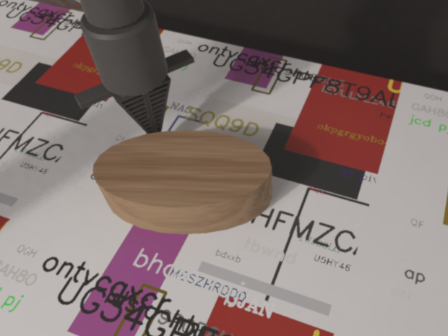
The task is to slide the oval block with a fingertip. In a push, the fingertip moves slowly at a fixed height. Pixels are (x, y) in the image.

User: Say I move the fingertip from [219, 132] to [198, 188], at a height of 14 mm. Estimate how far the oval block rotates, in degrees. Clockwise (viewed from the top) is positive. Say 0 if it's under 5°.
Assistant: 20
